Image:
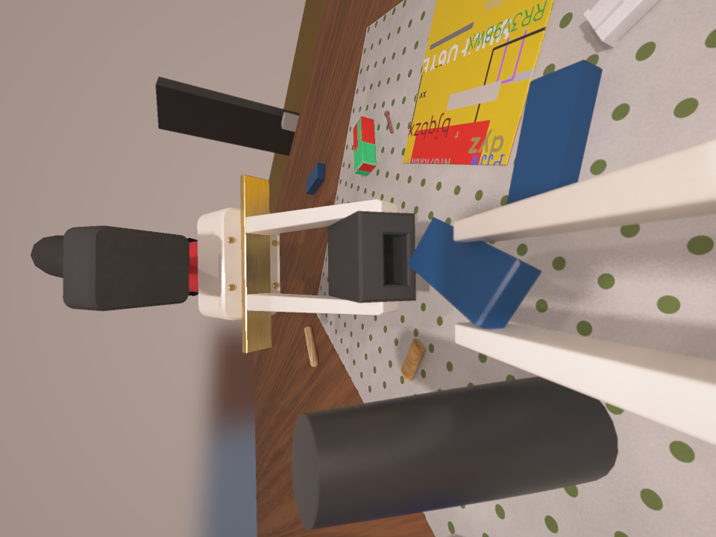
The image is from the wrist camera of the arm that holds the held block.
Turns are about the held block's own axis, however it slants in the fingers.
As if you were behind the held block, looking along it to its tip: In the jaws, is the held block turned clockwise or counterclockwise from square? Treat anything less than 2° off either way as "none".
clockwise
